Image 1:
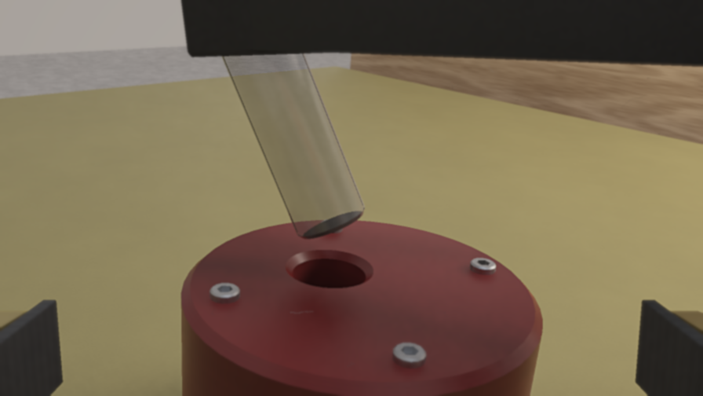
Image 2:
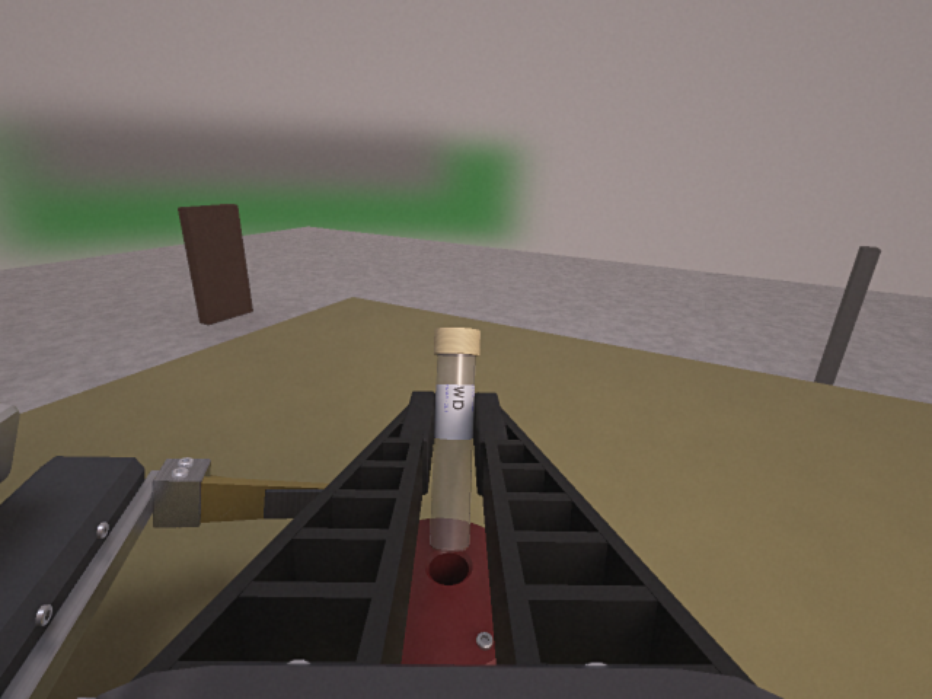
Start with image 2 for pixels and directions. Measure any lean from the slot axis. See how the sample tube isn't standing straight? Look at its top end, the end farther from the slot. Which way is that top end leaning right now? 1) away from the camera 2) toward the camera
1

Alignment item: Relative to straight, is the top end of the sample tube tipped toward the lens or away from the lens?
The top end is tipped 27° away from the lens.

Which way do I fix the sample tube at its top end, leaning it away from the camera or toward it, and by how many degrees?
Toward the camera, 27°
